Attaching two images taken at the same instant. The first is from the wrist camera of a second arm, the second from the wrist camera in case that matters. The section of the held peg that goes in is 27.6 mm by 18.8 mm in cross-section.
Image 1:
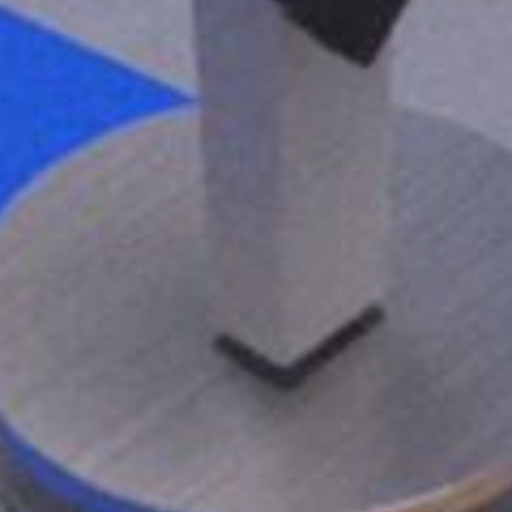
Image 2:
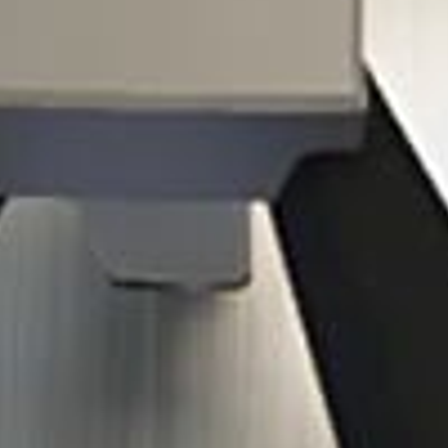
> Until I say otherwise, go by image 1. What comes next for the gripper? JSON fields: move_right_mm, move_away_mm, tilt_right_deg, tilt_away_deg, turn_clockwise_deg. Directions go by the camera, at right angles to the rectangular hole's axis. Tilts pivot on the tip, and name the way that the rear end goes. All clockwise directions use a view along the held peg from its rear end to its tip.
{"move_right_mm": 0.0, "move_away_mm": 0.0, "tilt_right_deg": 0, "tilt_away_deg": 0, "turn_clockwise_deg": 0}
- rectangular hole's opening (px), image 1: (299, 329)
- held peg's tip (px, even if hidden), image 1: (299, 310)
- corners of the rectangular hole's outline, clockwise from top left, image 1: (207, 344), (313, 268), (391, 314), (284, 394)
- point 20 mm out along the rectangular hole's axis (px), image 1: (297, 243)
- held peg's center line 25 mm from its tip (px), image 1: (297, 199)
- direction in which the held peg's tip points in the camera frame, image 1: [0.06, 0.69, 0.72]
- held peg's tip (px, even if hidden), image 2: (180, 184)
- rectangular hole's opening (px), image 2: (182, 191)
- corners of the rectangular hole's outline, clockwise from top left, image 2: (114, 93), (254, 95), (252, 290), (107, 288)
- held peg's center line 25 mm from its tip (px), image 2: (171, 144)
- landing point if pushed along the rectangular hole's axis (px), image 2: (182, 191)
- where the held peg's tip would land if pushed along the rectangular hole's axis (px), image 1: (299, 329)
